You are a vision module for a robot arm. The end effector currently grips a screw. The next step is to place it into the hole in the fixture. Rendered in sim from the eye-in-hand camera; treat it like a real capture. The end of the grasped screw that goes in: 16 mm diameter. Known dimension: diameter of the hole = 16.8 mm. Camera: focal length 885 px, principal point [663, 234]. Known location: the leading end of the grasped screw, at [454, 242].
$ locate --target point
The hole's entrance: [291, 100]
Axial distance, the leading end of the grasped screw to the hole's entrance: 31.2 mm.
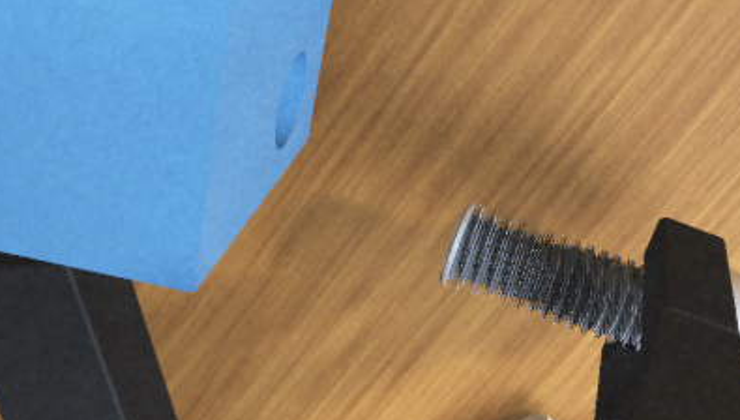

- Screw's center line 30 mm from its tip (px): [614, 299]
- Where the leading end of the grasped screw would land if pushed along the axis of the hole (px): [267, 196]
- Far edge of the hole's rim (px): [300, 105]
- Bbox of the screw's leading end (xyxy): [439, 203, 468, 280]
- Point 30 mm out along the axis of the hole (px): [471, 148]
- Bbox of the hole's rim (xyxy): [275, 51, 306, 149]
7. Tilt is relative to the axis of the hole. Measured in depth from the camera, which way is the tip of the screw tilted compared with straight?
Away from the camera
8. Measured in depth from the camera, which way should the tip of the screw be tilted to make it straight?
Toward the camera
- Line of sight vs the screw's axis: 87 degrees
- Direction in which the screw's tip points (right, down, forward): [-0.93, -0.34, -0.16]
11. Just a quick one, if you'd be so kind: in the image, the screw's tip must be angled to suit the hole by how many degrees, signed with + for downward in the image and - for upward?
+6°
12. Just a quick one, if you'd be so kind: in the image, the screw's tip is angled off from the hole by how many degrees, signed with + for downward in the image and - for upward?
-6°
